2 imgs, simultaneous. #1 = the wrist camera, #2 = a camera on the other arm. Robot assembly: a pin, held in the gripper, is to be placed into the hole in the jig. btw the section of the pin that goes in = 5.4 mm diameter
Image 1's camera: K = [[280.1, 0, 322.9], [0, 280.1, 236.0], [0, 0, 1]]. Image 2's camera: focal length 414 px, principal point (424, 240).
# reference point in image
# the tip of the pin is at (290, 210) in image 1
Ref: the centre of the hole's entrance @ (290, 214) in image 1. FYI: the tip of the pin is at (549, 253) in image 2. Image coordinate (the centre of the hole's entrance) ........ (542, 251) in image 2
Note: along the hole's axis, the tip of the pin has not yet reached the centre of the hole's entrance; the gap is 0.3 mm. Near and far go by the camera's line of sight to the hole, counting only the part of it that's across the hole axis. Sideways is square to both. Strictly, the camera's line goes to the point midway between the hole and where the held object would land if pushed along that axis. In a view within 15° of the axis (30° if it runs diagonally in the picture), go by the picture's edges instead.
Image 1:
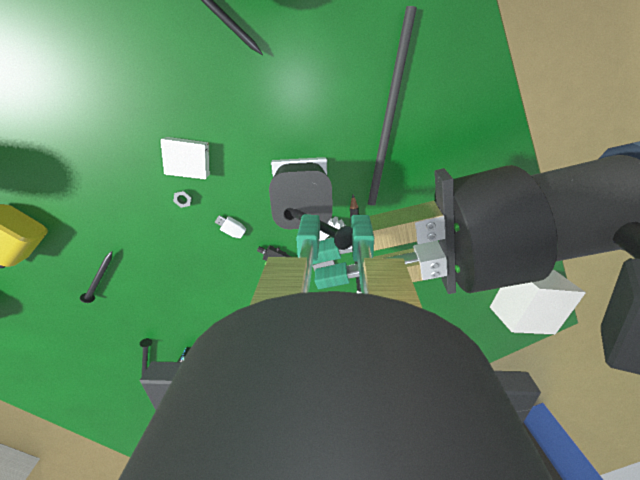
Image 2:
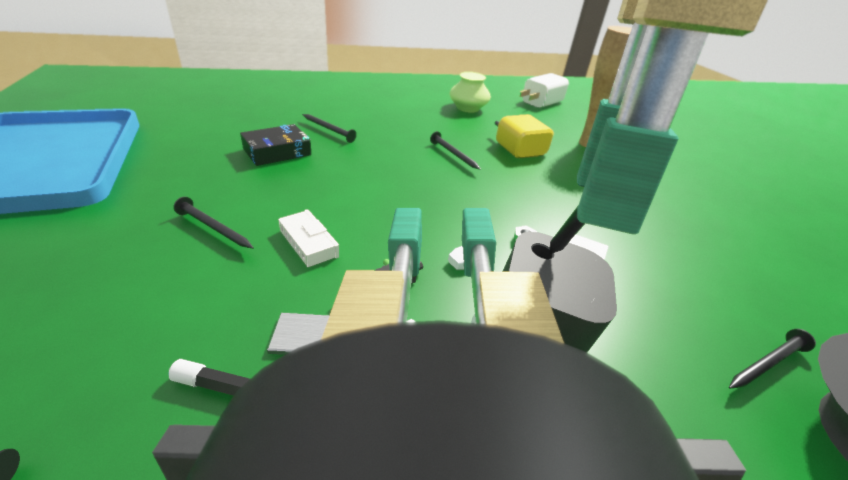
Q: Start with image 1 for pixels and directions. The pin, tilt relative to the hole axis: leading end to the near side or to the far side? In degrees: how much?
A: far side, 5°

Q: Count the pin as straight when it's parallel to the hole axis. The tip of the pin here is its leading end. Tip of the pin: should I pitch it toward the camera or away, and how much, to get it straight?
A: Toward, 5°
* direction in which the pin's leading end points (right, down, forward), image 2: [-0.06, 0.43, 0.90]
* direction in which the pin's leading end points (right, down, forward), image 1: [-0.51, -0.28, 0.81]
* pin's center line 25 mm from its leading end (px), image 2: (575, 222)

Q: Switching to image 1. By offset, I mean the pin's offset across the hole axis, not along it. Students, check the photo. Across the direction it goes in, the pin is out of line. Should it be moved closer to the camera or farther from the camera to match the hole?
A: Farther

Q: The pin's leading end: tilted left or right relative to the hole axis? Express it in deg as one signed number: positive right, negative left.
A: -25

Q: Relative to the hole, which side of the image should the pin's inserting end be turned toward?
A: Right
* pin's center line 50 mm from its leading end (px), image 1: (329, 230)
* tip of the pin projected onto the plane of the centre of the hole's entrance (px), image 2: (549, 254)
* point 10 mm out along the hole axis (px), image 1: (289, 218)
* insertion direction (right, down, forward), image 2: [-0.20, 0.76, 0.62]
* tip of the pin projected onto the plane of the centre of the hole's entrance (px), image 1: (290, 210)

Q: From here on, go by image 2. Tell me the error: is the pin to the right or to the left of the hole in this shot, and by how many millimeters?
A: To the right, 2.8 millimeters

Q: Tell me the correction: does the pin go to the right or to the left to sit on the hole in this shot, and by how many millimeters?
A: To the left, 2.8 millimeters
